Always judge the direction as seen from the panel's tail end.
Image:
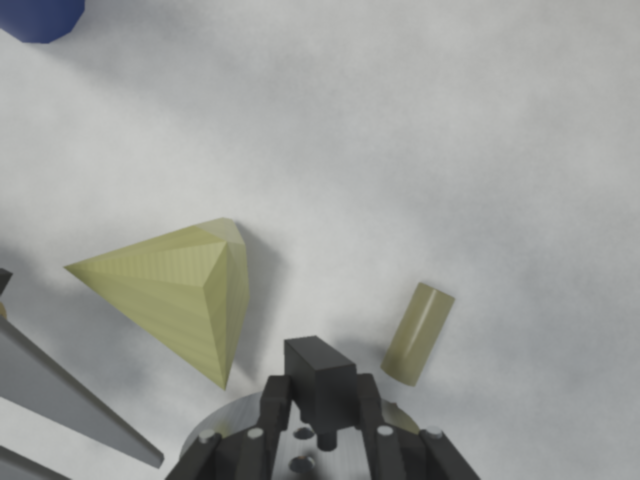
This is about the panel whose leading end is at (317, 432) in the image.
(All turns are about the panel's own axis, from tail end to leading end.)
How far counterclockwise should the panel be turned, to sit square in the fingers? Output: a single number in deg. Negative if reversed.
-21

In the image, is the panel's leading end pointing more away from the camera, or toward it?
away

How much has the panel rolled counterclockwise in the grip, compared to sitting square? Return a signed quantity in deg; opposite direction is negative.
21
